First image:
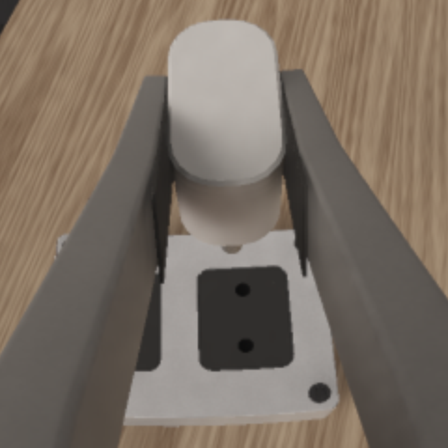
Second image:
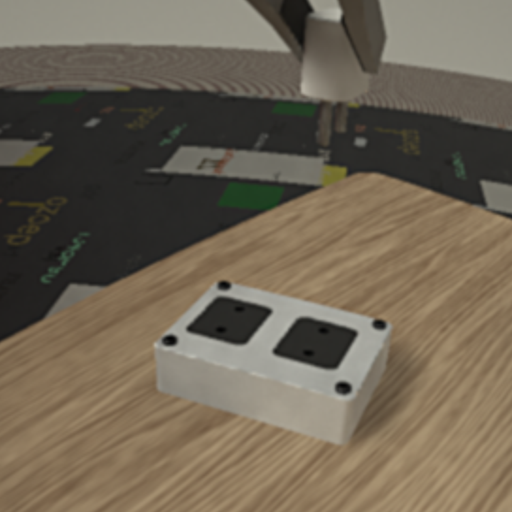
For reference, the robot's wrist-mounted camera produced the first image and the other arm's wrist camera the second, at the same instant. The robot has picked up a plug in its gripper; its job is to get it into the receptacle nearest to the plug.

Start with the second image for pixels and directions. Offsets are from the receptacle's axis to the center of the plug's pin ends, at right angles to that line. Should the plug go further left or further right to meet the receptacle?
right
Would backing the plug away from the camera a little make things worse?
Yes
